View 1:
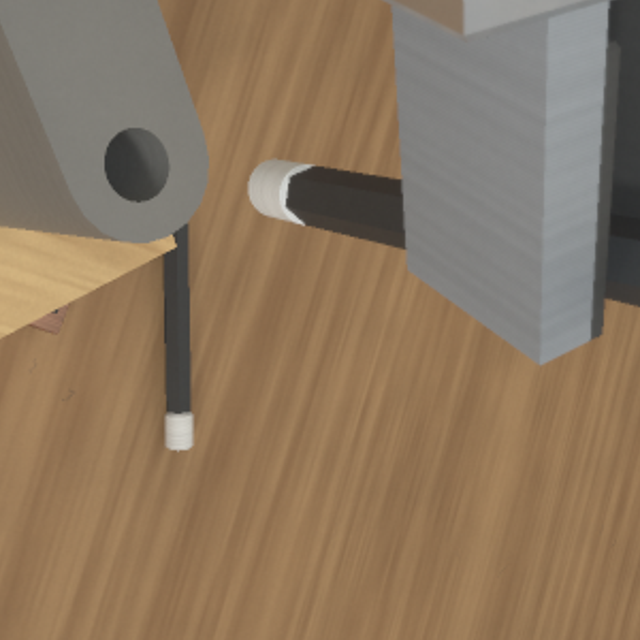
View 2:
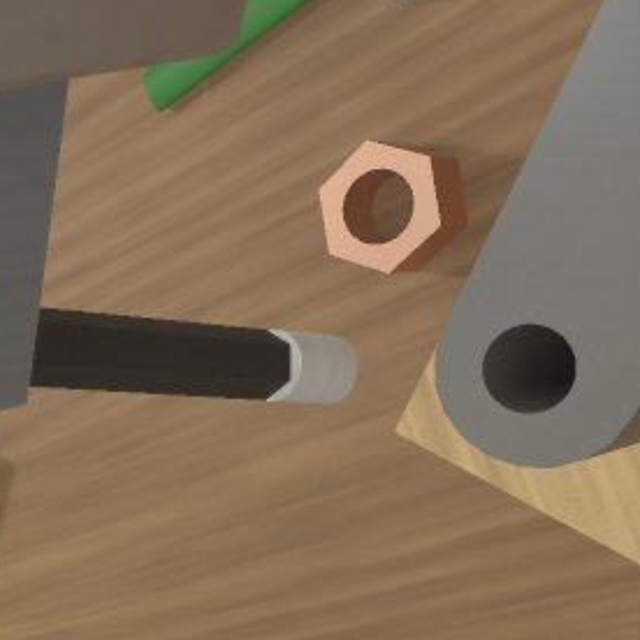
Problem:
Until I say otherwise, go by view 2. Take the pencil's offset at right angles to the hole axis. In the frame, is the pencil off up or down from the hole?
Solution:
up
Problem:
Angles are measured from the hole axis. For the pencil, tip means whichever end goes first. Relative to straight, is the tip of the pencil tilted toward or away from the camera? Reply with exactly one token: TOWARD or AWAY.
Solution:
TOWARD
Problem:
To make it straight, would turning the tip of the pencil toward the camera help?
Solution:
No
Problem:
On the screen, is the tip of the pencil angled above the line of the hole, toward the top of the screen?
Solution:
No
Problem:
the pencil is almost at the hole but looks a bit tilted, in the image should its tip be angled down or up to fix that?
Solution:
its tip should be angled up.
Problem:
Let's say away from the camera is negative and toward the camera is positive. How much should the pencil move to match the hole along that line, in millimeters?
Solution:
+4 mm
